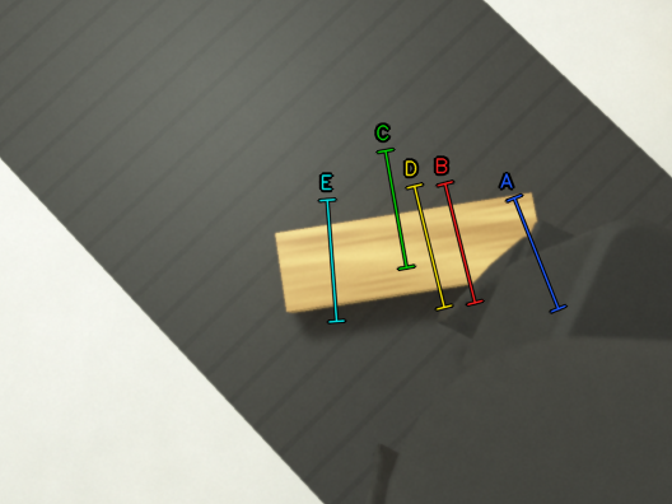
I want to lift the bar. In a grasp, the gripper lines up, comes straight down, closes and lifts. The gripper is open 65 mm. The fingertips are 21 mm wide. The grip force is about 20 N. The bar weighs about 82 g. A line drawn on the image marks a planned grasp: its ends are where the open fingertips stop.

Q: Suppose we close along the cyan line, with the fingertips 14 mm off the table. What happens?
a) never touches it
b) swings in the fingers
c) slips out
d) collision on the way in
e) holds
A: e
